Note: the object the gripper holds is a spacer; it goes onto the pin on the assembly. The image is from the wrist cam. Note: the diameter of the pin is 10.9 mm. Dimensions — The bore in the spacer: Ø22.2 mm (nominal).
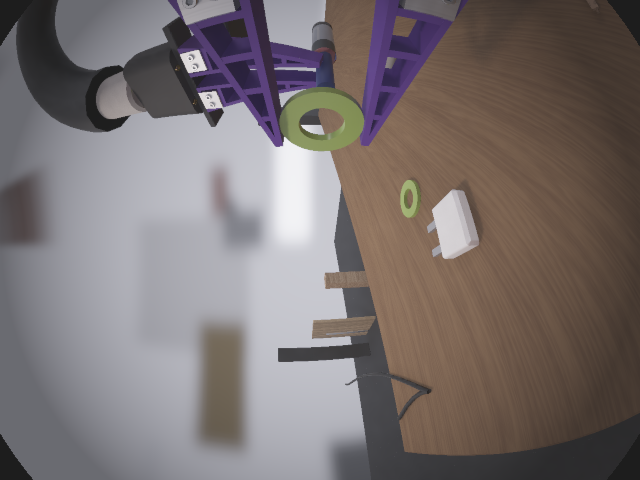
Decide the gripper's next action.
It's lined up and straight, so push it straight on.
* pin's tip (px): (325, 89)
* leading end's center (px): (321, 119)
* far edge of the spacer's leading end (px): (322, 145)
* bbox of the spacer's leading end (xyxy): [280, 86, 363, 145]
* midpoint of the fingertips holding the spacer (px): (321, 136)
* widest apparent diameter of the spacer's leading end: 83 px
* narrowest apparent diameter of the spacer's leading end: 59 px
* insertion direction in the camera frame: [-0.01, -0.95, 0.31]
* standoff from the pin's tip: 26.4 mm
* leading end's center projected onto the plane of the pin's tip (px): (320, 89)
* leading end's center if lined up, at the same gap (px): (327, 119)
